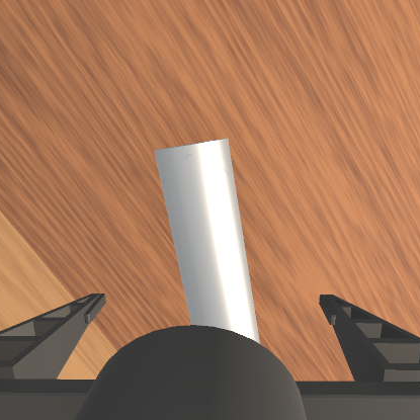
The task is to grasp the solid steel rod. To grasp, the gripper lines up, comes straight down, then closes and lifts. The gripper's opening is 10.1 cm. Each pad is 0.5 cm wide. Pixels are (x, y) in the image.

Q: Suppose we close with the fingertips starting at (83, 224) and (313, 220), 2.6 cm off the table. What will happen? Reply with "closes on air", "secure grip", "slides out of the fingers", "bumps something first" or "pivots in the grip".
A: slides out of the fingers
